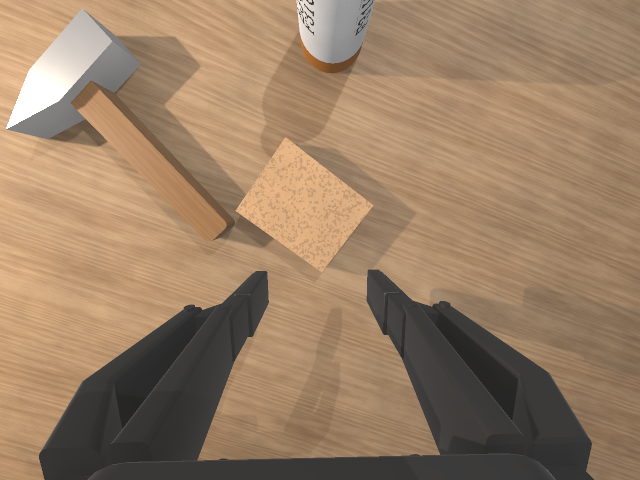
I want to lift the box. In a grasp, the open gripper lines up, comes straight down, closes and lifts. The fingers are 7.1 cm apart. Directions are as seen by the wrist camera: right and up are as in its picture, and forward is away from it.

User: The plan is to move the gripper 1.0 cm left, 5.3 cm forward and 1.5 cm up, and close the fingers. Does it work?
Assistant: No
